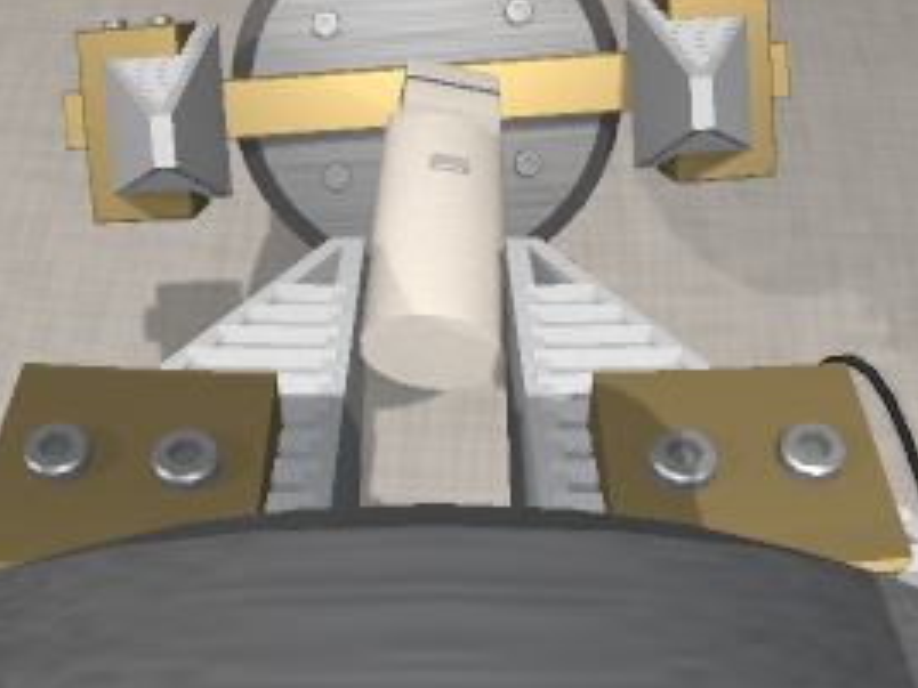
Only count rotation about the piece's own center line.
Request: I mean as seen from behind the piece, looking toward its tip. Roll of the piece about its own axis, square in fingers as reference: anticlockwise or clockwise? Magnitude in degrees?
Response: clockwise, 11°
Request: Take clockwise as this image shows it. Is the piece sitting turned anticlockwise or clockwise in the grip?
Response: clockwise
